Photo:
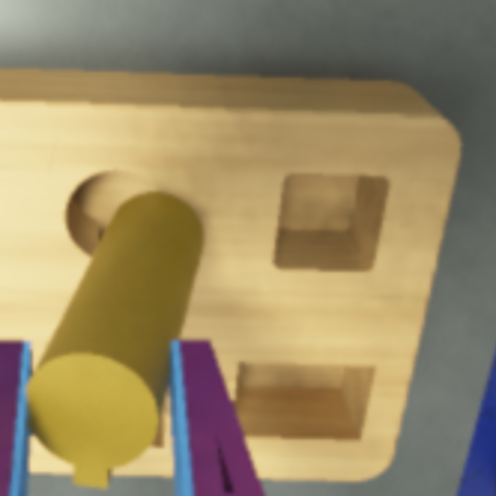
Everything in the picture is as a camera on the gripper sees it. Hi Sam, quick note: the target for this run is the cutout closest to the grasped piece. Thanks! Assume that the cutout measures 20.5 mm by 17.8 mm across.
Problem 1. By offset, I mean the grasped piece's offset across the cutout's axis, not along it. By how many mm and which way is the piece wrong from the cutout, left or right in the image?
6.9 mm right
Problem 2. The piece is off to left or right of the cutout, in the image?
Right
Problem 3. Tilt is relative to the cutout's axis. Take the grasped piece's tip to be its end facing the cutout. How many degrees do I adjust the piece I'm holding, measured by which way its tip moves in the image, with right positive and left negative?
-11°
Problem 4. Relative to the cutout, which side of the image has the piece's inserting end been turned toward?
Right
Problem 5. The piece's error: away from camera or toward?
Away from the camera.
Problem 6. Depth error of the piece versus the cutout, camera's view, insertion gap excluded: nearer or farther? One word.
farther
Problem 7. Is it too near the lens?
No
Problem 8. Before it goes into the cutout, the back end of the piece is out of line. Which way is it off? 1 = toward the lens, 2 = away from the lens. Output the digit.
1
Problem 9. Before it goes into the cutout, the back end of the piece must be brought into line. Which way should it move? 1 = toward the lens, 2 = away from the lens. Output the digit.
2
